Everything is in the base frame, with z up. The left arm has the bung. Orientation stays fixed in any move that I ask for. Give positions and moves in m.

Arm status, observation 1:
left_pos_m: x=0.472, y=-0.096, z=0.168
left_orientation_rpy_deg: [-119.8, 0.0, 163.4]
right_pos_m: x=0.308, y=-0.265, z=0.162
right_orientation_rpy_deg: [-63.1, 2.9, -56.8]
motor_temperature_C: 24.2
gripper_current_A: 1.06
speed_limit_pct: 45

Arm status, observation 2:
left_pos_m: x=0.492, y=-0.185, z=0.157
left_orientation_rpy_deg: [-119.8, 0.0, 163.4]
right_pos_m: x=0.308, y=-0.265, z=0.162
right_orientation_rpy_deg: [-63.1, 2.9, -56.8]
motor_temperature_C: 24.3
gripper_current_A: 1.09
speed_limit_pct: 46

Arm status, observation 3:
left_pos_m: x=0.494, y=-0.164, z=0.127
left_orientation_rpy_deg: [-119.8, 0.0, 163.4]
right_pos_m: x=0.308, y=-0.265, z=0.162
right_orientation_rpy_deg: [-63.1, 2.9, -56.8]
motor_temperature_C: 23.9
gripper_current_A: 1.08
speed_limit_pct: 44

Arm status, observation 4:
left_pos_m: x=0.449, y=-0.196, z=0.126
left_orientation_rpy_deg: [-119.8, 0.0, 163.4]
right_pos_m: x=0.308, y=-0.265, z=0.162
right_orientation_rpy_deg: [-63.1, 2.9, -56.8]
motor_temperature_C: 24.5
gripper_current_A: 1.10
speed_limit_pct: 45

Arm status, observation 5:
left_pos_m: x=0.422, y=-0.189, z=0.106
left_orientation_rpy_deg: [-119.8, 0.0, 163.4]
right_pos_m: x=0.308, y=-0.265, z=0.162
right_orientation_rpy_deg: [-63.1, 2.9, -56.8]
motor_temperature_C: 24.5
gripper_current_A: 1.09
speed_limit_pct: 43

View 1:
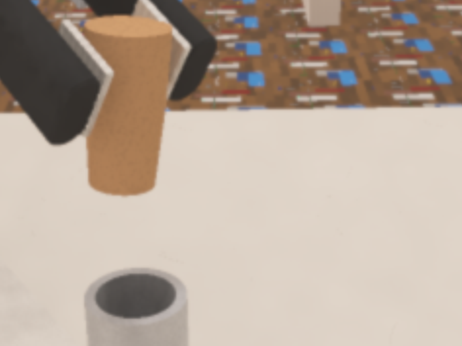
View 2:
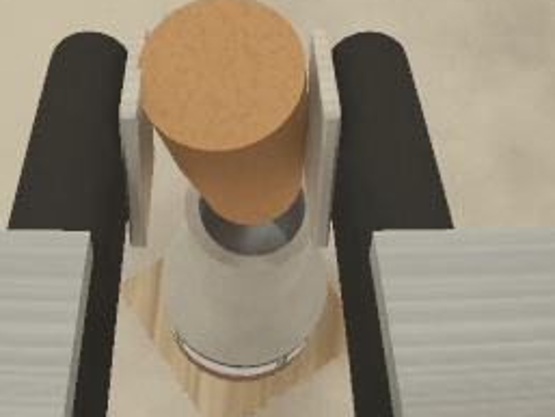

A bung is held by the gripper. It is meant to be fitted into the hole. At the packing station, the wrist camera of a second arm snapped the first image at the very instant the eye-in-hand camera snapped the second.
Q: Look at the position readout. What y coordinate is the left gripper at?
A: -0.189 m

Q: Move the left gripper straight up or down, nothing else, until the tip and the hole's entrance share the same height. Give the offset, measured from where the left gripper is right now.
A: x=0.000, y=0.000, z=-0.030

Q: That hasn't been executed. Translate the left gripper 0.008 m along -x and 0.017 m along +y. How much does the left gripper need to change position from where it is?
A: x=-0.008, y=0.017, z=0.000
